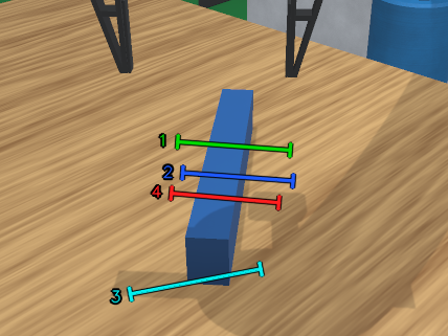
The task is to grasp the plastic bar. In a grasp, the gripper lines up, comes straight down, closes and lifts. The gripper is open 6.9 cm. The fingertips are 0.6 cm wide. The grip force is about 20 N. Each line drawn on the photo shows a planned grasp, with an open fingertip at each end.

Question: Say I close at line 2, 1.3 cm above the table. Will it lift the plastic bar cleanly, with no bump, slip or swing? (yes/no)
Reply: yes
